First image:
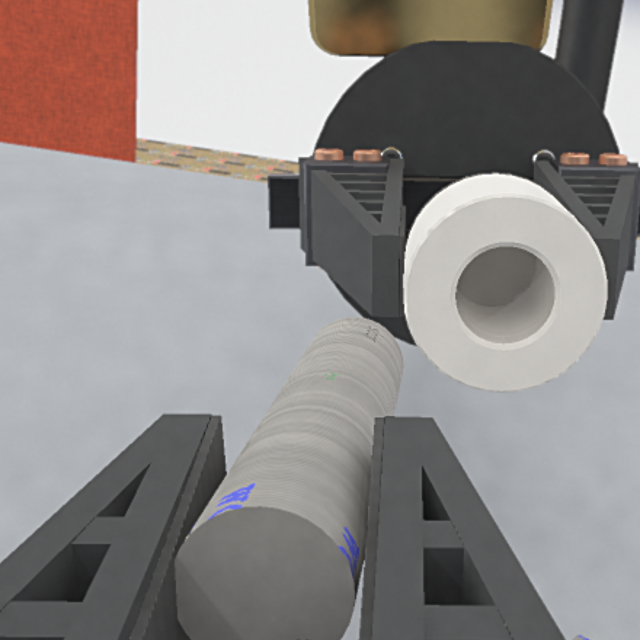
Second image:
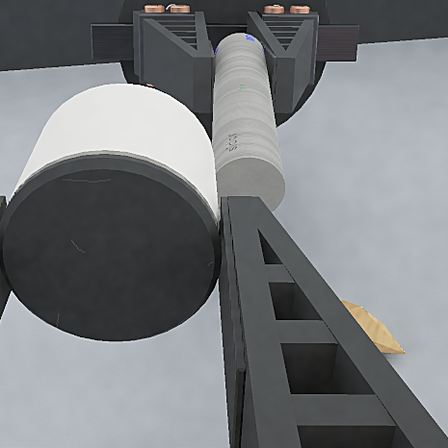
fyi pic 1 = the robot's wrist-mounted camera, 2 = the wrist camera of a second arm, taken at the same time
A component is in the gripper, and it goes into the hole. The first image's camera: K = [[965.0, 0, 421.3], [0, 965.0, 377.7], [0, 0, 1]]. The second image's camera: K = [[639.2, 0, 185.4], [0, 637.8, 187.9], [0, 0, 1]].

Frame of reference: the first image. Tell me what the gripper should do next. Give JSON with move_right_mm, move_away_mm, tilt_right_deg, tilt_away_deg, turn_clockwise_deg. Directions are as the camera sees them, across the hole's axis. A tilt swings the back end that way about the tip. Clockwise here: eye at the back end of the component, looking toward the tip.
{"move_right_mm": 20.1, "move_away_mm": -5.7, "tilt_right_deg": 2, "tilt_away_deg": 3, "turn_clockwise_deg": 0}
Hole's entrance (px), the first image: [505, 297]
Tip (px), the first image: [354, 364]
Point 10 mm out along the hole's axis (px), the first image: [513, 316]
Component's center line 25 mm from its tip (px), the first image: [330, 426]
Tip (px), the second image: [247, 189]
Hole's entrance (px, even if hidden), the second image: [126, 166]
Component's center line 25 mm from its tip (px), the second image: [243, 122]
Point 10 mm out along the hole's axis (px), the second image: [131, 138]
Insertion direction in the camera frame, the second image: [0.00, 0.49, -0.87]
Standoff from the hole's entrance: 6.4 mm
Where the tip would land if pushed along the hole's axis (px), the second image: [251, 209]
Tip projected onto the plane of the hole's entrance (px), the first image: [357, 350]
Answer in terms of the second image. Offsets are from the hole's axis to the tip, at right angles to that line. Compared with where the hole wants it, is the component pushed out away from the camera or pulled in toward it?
Pushed out
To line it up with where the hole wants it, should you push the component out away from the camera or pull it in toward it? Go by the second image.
Pull in
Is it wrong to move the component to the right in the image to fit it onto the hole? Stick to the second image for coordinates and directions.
Yes
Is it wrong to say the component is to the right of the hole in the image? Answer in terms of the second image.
No
